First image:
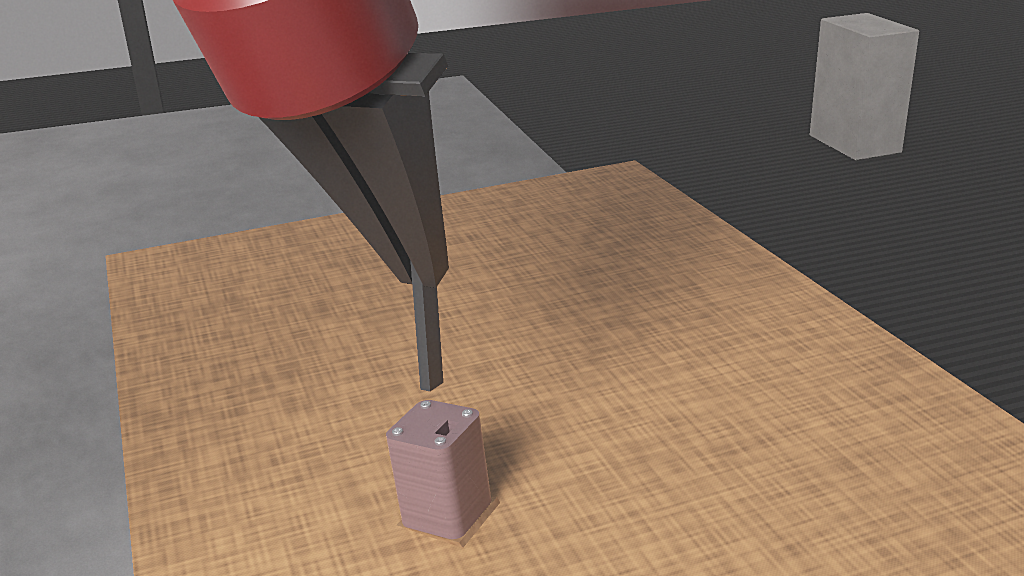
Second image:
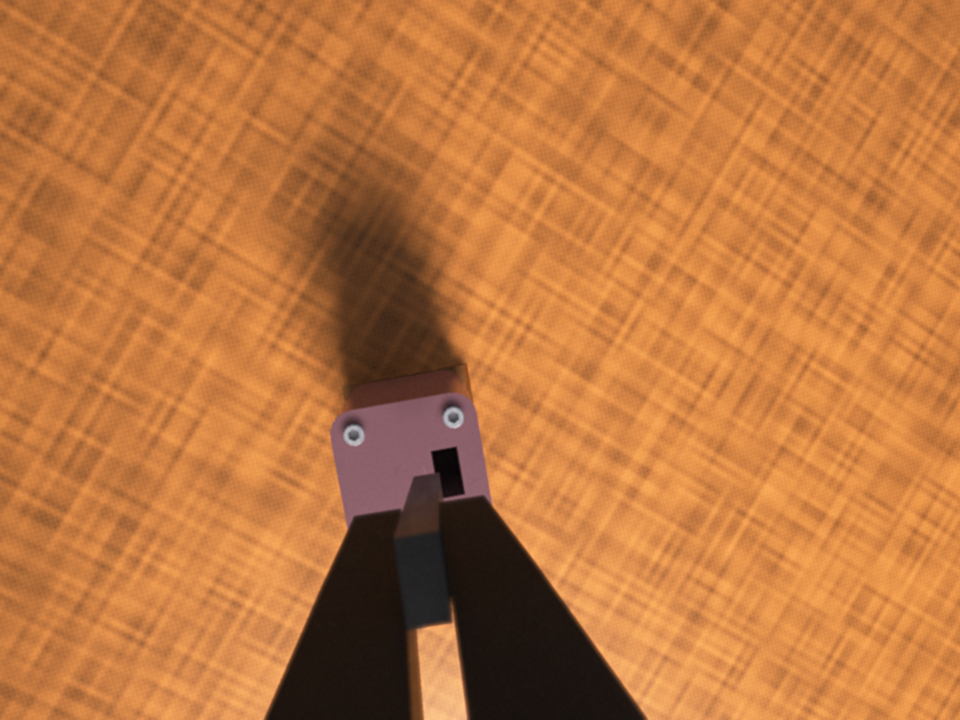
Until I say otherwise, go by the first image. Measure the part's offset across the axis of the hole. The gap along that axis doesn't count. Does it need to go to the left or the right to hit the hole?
right
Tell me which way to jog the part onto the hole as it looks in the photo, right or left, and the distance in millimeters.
Right, 3.7 millimeters
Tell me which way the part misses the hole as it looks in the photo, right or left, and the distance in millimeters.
Left, 3.7 millimeters
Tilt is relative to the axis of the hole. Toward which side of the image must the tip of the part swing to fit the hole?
Right
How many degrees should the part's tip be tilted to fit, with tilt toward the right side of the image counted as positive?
4°
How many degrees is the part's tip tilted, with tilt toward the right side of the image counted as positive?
-4°
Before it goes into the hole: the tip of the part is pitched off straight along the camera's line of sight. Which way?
Toward the lens
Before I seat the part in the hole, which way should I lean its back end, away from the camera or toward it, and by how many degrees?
Toward the camera, by 7 degrees.
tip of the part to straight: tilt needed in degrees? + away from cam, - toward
+7°
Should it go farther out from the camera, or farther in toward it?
Farther in toward the camera, 2.7 mm.
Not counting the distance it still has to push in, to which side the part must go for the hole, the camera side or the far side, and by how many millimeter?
To the camera side, 2.7 mm.
